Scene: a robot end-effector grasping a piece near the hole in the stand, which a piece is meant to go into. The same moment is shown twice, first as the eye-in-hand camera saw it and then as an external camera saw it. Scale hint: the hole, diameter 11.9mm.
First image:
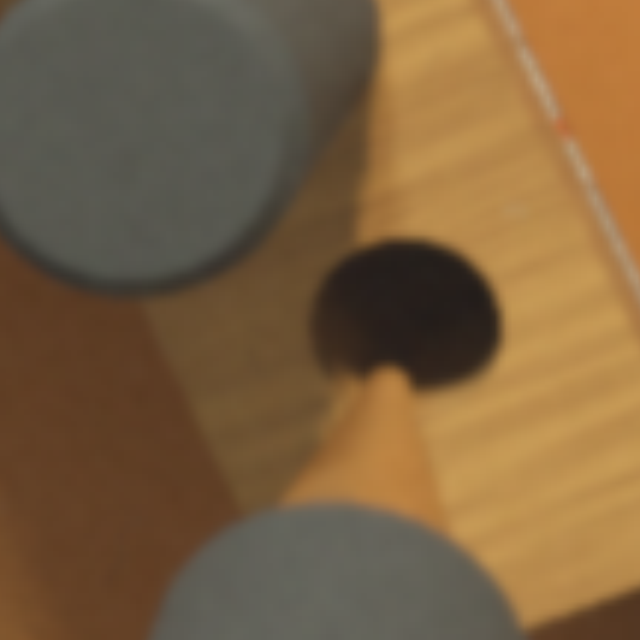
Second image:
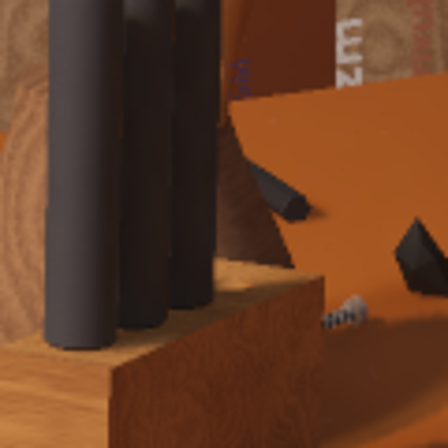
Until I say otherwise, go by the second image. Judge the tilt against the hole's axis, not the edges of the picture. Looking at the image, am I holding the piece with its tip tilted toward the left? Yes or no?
Yes
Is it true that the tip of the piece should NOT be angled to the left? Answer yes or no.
yes
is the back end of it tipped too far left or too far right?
right
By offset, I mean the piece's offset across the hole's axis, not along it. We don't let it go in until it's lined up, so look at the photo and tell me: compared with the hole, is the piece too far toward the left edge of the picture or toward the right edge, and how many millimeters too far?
Toward the left edge, 2 mm
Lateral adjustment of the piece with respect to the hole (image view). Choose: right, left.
Right
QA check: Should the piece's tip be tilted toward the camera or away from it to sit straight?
The tip should be tilted 3° away from the camera.
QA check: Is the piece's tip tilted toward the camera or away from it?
The tip is tilted 3° toward the camera.
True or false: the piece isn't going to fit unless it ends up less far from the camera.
False
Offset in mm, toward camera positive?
1 mm
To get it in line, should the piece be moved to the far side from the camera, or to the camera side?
To the far side from the camera, 1 mm.
